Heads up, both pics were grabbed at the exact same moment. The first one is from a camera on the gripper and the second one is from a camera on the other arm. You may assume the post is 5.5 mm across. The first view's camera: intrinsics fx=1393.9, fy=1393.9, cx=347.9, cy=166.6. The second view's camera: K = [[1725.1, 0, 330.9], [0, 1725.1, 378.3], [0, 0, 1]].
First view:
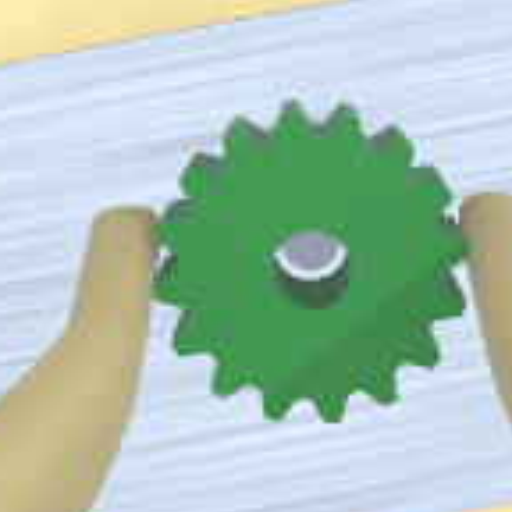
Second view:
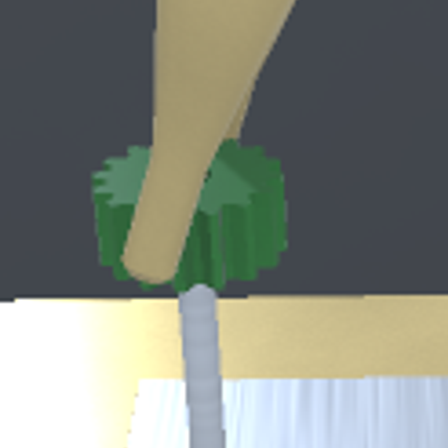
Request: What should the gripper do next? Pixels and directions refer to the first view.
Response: It's lined up and straight, so slide it straight on.
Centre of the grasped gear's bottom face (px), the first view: (310, 243)
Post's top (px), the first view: (310, 242)
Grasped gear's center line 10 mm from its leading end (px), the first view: (311, 267)
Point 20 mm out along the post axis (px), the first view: (312, 295)
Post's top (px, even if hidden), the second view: (193, 252)
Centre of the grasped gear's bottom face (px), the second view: (193, 248)
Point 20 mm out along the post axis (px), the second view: (184, 121)
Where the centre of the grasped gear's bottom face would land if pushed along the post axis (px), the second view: (193, 252)
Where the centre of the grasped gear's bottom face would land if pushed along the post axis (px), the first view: (310, 242)
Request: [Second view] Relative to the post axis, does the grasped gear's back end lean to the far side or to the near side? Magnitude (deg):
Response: 0°
